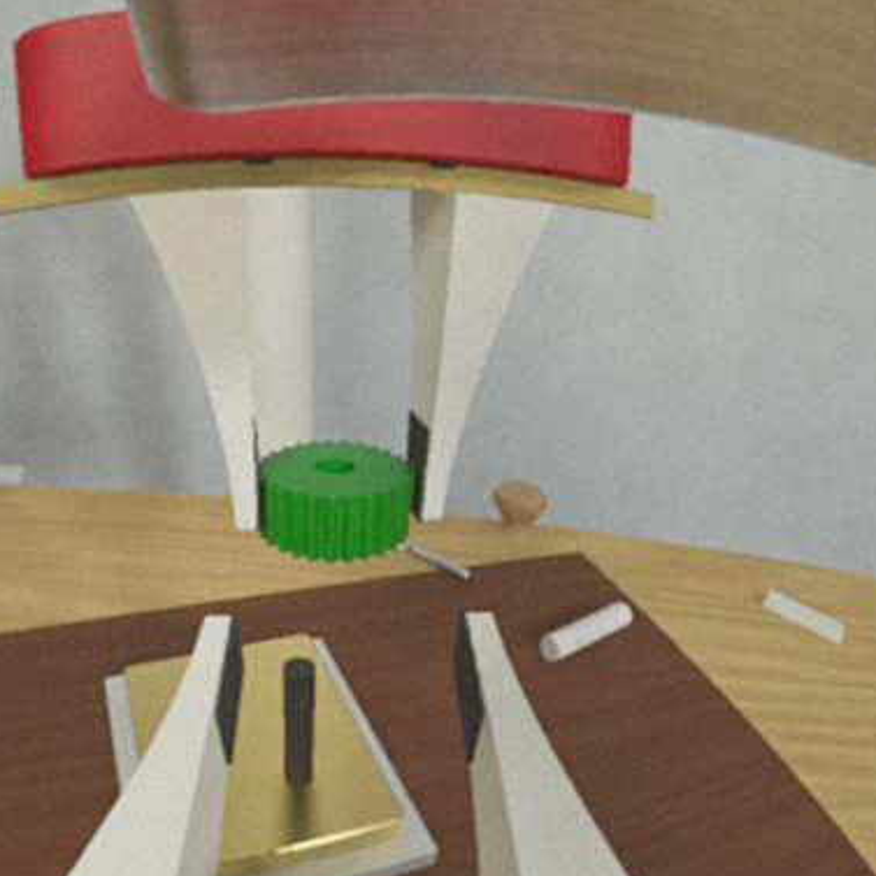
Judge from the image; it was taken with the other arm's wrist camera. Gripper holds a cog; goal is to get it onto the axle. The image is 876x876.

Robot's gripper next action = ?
Shift the cog 8 mm left and 3 mm toward the camera. Then slide it straight on.
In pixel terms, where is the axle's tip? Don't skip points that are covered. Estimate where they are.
[299, 667]
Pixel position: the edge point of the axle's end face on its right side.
[316, 667]
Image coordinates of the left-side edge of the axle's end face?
[282, 667]
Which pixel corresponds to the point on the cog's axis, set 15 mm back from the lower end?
[334, 470]
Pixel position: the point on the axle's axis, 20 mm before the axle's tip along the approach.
[299, 607]
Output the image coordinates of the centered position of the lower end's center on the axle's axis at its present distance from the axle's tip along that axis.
[299, 531]
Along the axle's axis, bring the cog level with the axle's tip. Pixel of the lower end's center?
[329, 661]
